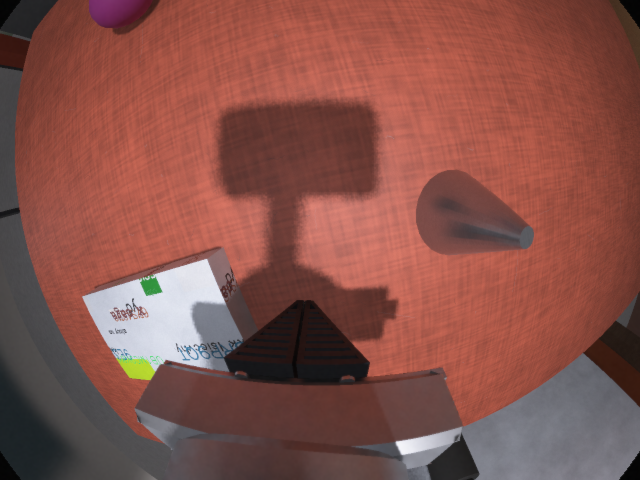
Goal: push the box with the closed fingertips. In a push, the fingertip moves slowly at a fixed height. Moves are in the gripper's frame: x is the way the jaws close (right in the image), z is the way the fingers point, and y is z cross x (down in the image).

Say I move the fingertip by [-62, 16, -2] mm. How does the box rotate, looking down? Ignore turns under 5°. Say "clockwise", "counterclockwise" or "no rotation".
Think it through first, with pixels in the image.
The push goes from [305, 307] to [203, 325].
In the image, it goes mostly left.
The center of mass is at [160, 329].
The push's line passes through the center of mass.
Pushing left, through the center of mass, slides it with almost no turn.
Answer: no rotation
